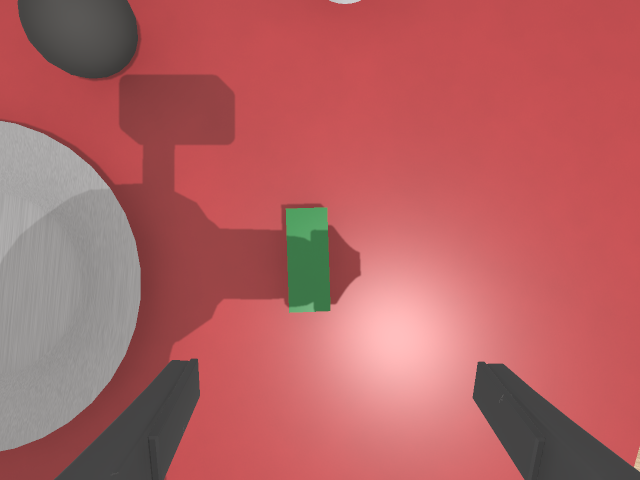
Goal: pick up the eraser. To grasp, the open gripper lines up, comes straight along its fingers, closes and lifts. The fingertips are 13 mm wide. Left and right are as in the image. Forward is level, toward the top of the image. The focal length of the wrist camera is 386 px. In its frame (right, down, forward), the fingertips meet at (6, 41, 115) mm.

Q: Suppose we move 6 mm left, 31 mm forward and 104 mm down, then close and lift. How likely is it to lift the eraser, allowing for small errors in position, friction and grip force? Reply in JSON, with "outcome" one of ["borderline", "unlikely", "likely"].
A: {"outcome": "likely"}

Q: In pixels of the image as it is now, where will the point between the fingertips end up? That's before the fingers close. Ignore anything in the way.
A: (313, 260)

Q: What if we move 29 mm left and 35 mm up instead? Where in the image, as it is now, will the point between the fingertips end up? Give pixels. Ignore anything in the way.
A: (208, 438)

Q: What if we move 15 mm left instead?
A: (287, 378)
